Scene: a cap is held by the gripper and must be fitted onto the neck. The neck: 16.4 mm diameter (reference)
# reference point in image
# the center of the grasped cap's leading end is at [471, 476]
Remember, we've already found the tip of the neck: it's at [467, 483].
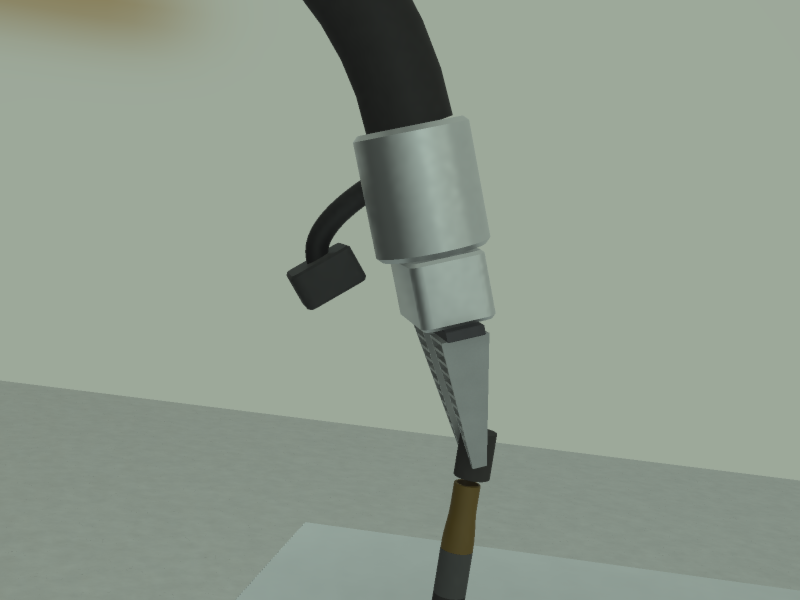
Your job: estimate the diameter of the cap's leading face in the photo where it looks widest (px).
37
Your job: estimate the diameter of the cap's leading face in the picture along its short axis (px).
9
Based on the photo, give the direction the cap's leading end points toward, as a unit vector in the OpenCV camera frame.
[-0.15, 0.98, 0.10]
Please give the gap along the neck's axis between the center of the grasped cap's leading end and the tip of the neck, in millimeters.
4.7
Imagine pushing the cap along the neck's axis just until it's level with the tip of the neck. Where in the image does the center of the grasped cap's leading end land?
[470, 484]
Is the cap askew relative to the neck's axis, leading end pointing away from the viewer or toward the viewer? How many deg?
0°
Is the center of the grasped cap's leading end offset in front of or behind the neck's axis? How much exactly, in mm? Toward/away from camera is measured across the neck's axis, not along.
Unclear from this view: somewhere between 7.0 mm in front and 3.0 mm behind. A closer look or another angle would help.
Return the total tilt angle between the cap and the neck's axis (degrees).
0
